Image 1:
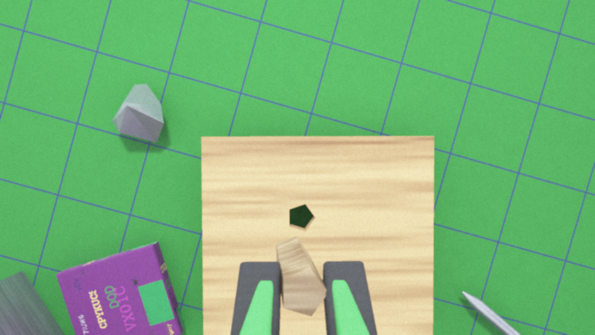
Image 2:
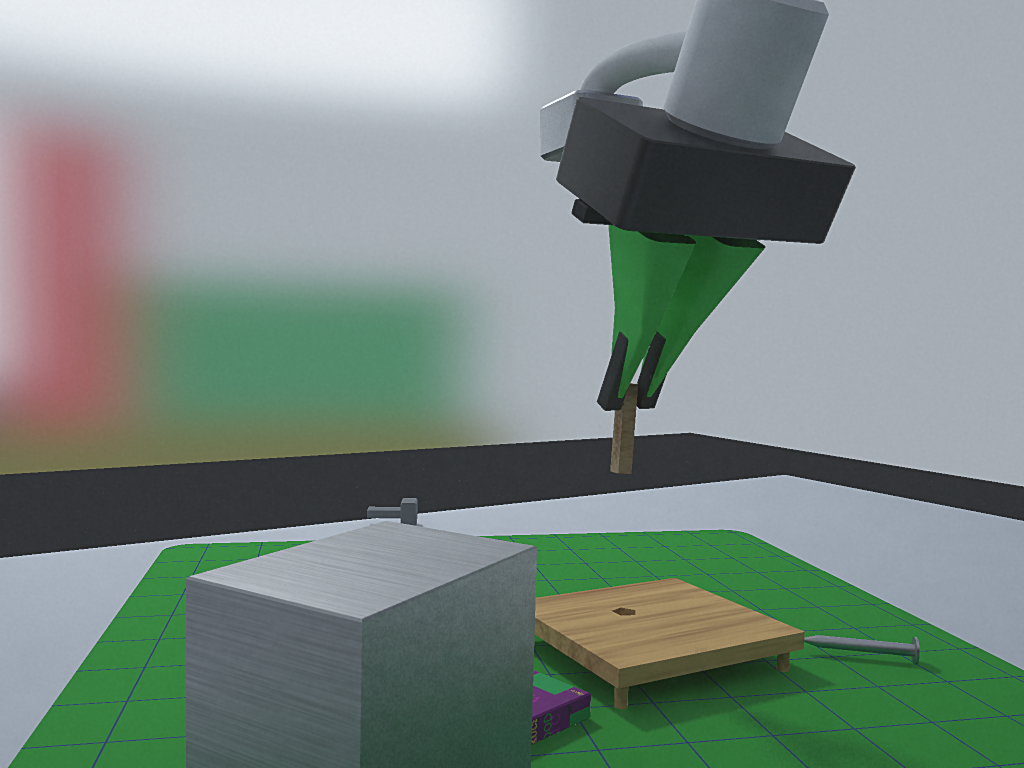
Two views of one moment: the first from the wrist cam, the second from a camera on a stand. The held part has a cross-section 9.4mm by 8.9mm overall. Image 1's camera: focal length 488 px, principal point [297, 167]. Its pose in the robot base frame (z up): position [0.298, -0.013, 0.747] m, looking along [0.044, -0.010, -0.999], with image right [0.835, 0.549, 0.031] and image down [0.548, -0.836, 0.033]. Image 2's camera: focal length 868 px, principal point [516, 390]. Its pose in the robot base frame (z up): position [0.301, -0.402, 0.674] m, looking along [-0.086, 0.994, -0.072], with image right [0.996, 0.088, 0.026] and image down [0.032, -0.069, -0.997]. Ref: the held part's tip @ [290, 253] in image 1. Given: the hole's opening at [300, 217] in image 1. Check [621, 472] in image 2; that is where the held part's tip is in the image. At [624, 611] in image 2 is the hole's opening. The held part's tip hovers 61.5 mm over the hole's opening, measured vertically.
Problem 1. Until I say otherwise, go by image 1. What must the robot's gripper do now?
Tilt the held part's rear end 3° left, pivoting on its tip. Move the held part 5.1 mm right and 1.4 mm toward the top of the picture. Then slide it straight in.

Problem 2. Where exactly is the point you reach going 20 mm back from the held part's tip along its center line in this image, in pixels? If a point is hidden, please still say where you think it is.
[296, 271]

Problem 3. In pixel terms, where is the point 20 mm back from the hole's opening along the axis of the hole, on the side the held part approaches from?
[303, 225]

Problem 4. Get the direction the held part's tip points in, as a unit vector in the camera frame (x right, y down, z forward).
[-0.08, -0.03, 1.00]

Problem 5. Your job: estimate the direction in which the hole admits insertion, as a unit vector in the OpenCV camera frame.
[-0.03, -0.03, 1.00]

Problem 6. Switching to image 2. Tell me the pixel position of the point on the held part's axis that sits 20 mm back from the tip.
[625, 425]

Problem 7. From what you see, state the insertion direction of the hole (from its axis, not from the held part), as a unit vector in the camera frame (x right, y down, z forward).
[-0.03, 1.00, 0.07]

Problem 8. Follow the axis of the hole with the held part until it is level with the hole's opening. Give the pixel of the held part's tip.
[616, 614]

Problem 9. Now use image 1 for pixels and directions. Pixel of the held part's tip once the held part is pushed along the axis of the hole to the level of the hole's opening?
[288, 221]
